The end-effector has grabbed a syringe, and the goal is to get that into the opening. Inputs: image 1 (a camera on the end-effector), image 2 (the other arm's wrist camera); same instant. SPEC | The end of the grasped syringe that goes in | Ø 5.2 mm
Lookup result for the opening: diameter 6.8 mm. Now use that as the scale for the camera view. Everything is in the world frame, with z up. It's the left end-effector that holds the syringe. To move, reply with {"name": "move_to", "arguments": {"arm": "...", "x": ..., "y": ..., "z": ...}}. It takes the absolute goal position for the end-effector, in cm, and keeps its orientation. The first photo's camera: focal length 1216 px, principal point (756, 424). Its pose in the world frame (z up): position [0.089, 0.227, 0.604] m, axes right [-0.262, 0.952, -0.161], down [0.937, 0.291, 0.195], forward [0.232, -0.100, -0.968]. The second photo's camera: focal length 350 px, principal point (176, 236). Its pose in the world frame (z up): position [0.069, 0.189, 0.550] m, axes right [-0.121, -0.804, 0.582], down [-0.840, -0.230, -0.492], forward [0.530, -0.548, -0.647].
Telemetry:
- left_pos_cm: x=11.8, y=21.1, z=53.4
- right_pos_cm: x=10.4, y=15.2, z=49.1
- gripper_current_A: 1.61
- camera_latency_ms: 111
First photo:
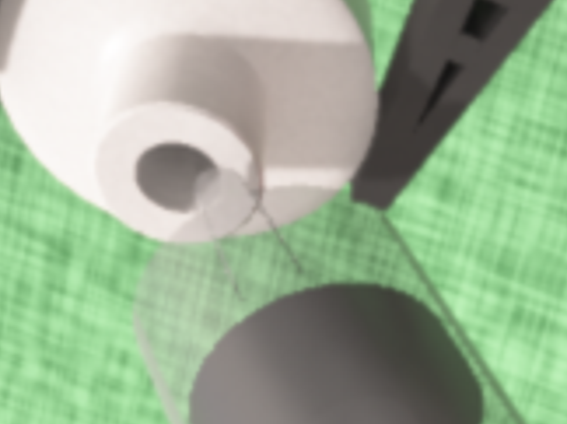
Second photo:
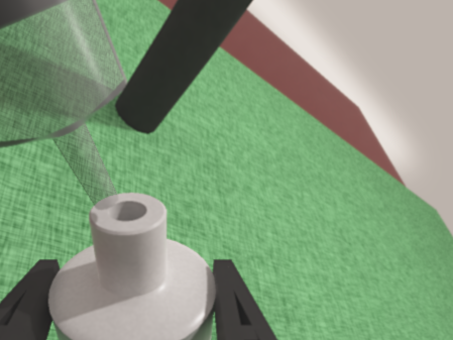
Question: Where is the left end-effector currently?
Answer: x=11.8, y=21.1, z=53.4
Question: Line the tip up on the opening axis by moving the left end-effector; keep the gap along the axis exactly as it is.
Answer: {"name": "move_to", "arguments": {"arm": "left", "x": 11.9, "y": 20.8, "z": 53.5}}
